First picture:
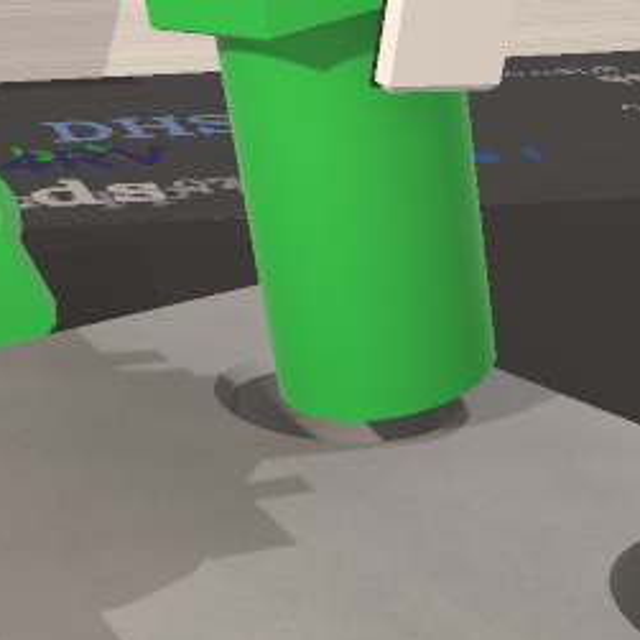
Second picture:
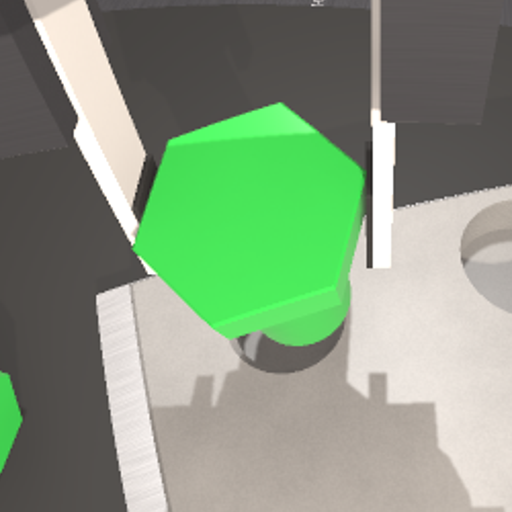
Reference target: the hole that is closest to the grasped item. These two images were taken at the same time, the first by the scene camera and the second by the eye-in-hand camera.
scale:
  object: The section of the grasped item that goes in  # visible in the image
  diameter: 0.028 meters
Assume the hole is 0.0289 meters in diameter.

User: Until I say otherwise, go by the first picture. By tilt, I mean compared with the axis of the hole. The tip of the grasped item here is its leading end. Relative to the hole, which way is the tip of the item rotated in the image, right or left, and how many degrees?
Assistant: Right, 13 degrees
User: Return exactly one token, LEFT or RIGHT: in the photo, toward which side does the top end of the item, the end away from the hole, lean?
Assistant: LEFT
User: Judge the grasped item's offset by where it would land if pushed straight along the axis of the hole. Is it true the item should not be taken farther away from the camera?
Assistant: No
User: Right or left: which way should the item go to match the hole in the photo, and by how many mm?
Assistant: Left, 5.9 mm
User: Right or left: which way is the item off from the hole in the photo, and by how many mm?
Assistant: Right, 5.9 mm
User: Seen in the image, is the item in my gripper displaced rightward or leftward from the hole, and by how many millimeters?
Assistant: Rightward, 5.9 mm
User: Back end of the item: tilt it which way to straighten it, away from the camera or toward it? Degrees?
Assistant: Away from the camera, 6°
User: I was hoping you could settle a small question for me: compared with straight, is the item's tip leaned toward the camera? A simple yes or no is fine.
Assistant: No
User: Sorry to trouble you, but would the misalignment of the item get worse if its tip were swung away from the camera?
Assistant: Yes
